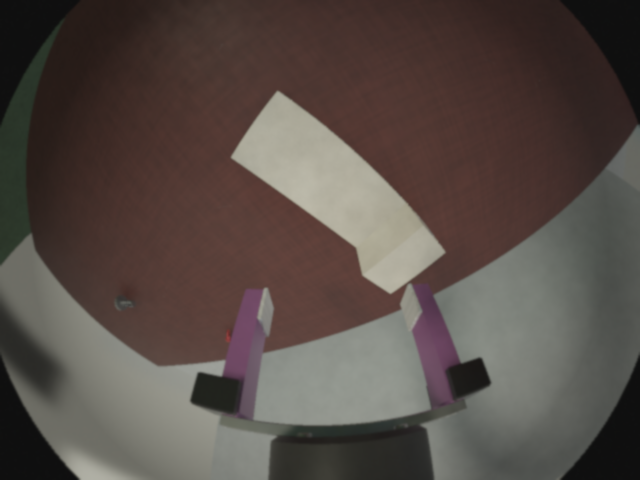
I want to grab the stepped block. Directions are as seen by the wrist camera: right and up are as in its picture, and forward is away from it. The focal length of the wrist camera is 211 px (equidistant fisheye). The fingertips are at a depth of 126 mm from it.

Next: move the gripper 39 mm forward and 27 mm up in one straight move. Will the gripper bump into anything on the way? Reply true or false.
true

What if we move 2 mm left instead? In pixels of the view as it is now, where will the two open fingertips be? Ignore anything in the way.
(268, 298) and (401, 294)

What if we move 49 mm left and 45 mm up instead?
(202, 227) and (329, 222)
